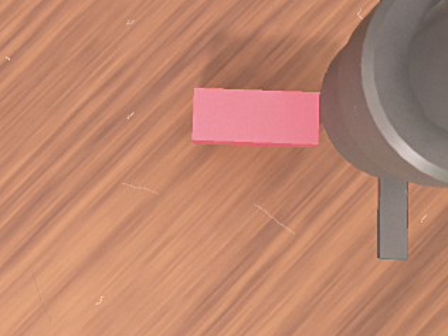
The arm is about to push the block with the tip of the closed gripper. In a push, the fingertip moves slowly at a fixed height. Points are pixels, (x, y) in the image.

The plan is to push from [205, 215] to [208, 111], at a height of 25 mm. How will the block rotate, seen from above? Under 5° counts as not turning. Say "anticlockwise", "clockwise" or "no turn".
clockwise
